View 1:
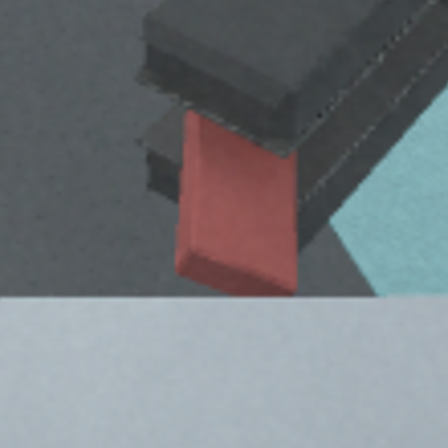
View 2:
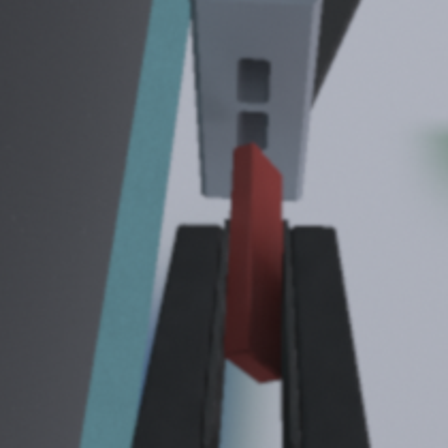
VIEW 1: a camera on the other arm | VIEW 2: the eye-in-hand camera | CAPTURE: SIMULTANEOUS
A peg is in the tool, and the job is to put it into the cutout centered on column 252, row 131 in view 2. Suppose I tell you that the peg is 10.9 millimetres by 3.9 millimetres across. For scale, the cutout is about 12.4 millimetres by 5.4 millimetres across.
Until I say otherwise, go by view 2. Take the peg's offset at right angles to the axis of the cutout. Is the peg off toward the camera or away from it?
toward
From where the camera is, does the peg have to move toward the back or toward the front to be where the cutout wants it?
back
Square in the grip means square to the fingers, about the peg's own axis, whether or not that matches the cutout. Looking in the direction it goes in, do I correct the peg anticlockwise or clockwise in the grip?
clockwise
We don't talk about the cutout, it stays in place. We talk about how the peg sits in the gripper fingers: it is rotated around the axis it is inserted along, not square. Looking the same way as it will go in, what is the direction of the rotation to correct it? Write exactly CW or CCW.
CW
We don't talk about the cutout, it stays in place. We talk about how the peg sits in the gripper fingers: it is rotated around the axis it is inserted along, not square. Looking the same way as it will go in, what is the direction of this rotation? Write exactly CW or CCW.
CCW
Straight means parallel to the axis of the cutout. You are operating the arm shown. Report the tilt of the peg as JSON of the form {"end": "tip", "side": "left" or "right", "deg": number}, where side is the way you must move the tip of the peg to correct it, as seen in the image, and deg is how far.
{"end": "tip", "side": "right", "deg": 2}
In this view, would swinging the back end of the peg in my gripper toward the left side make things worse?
No
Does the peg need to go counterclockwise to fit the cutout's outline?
No
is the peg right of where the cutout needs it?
yes
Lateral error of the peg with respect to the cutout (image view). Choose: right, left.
Right
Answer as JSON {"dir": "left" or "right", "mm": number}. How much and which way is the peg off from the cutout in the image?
{"dir": "right", "mm": 1.3}
